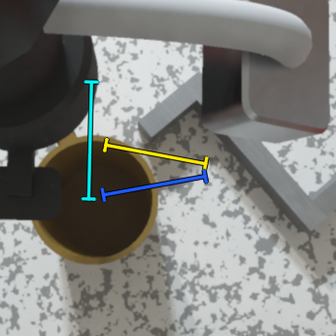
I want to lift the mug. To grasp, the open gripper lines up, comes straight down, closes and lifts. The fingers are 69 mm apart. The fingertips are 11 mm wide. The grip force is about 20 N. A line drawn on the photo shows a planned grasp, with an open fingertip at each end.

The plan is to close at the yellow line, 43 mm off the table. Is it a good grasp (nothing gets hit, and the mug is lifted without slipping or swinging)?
No
